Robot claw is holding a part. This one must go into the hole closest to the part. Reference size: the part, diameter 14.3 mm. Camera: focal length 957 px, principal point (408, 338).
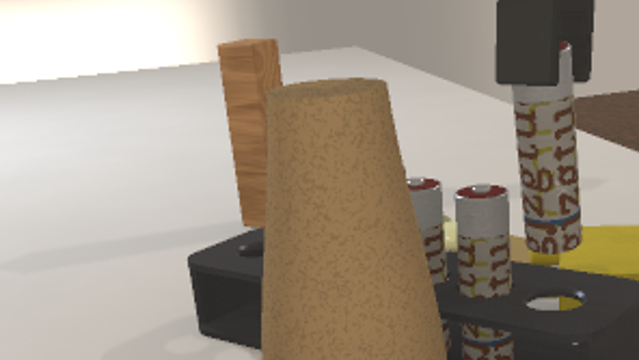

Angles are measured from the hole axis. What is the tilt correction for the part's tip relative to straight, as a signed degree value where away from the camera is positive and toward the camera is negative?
-7.2°
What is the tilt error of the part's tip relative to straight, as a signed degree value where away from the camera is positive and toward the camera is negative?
+7.2°
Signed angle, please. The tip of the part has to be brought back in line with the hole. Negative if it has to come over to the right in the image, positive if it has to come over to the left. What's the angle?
3.2°
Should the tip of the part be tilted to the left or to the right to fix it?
The tip should be tilted to the left.
